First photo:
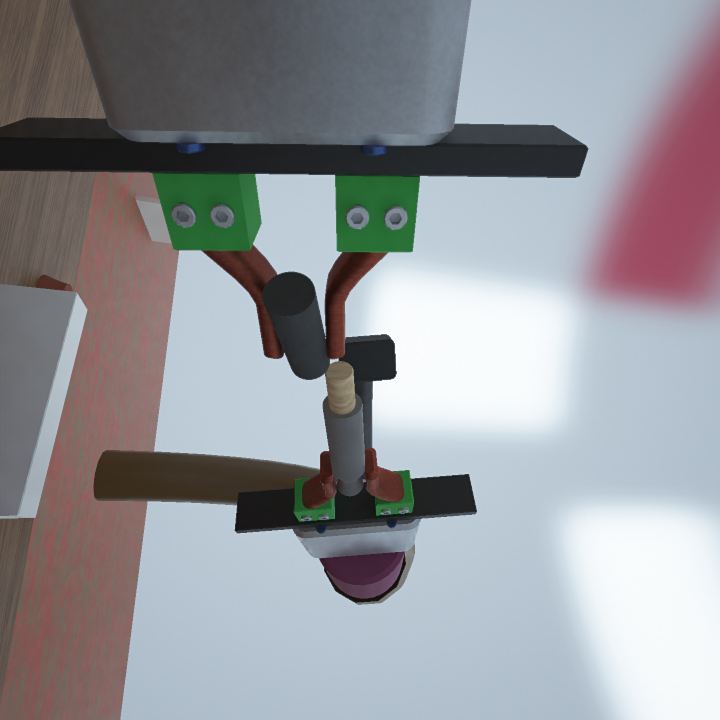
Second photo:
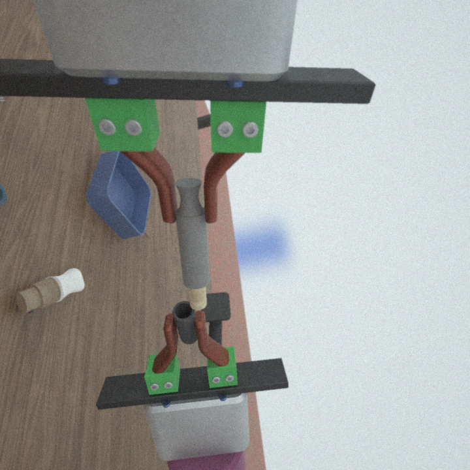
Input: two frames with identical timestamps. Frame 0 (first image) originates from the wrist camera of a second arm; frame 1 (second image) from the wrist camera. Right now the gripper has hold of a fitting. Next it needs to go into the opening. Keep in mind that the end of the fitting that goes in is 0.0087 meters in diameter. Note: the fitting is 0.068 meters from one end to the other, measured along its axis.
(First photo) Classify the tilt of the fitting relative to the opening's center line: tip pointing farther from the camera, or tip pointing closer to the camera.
Farther
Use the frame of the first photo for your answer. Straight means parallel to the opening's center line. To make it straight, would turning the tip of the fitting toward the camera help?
Yes
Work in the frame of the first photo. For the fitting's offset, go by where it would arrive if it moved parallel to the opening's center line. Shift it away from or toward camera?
Away
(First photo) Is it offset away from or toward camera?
Toward
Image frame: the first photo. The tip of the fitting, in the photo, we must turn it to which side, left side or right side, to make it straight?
left
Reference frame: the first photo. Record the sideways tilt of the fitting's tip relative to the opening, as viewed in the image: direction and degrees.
Right, 5°
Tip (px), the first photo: (339, 370)
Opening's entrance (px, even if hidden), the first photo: (310, 362)
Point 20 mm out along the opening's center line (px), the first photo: (318, 387)
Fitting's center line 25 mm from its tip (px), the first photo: (343, 421)
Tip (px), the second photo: (198, 304)
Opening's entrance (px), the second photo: (183, 310)
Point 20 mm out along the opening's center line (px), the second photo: (179, 293)
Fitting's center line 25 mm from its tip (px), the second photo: (195, 266)
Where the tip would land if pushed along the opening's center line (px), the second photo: (199, 307)
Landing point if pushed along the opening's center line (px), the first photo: (337, 364)
